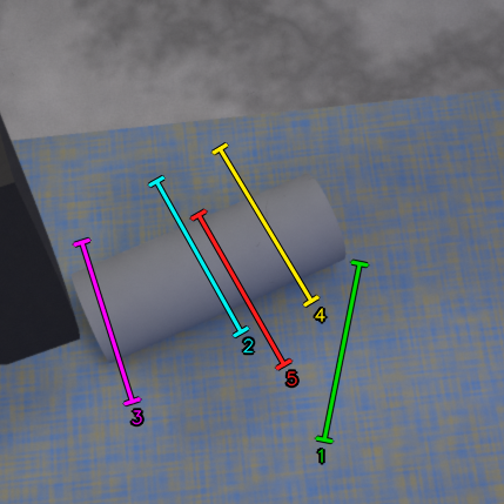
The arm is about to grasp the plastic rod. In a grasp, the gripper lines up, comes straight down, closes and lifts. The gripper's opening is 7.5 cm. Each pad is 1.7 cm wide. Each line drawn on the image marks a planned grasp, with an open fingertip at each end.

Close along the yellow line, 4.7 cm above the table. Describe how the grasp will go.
The fingers miss it, and close on air.
